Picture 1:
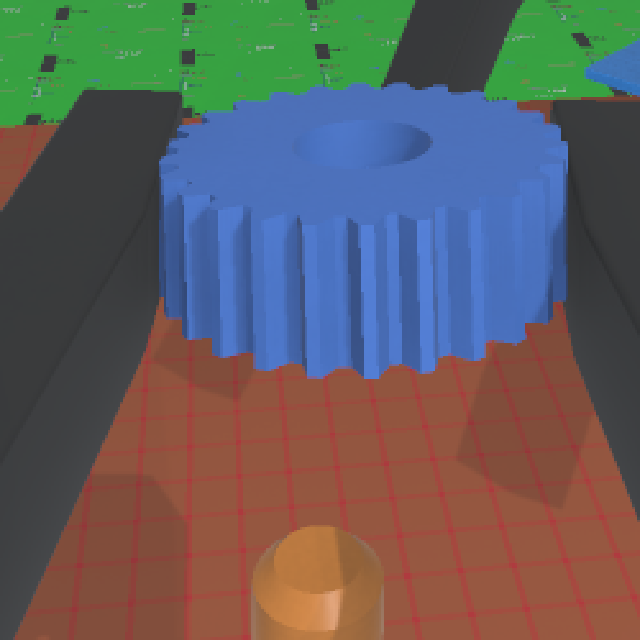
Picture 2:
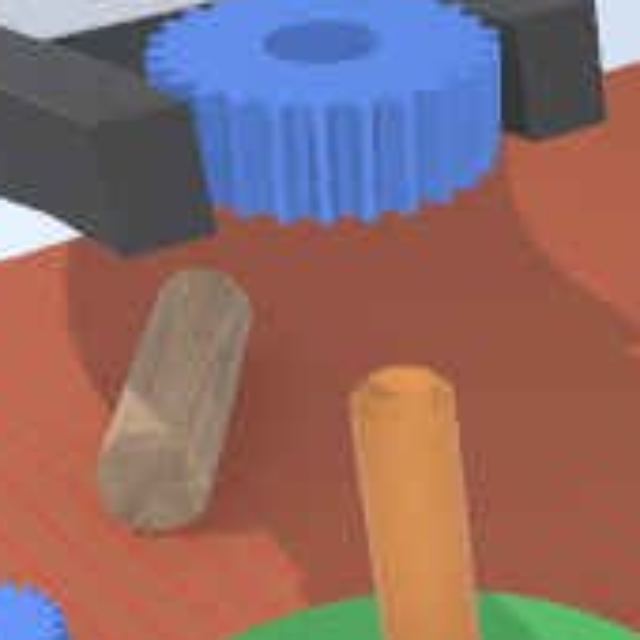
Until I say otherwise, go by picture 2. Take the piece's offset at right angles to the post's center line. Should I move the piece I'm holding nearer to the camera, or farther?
I should move it farther.

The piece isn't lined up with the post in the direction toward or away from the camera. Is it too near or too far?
Too near

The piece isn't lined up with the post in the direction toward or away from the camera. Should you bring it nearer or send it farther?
Farther

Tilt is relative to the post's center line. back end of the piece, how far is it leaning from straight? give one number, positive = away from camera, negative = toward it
-6°

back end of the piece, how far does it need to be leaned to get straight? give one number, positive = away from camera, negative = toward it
+6°

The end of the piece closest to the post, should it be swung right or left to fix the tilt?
It should be swung right.

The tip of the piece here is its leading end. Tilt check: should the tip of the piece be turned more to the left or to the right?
right

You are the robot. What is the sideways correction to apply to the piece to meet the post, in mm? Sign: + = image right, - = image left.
+4.0 mm

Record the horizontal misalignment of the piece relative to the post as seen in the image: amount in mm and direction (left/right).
4.0 mm left
